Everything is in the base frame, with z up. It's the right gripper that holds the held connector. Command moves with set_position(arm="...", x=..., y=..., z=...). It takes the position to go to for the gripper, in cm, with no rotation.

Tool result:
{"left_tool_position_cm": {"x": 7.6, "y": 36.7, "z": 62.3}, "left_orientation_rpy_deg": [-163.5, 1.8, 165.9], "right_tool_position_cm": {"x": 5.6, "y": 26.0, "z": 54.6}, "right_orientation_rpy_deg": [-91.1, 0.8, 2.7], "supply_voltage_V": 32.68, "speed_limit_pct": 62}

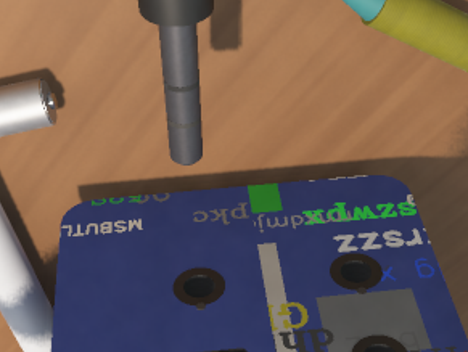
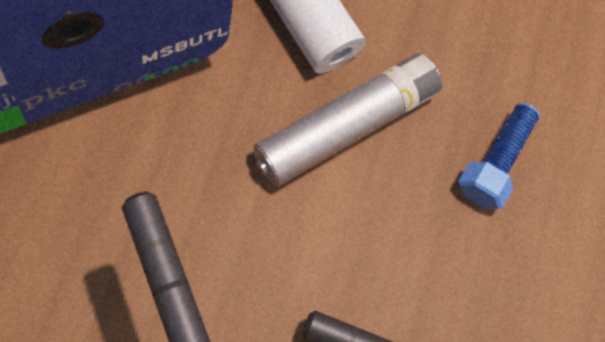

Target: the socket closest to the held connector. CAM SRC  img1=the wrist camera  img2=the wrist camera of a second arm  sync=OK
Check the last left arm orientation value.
[-163.5, 1.8, 165.9]

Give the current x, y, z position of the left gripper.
{"x": 7.6, "y": 36.7, "z": 62.3}
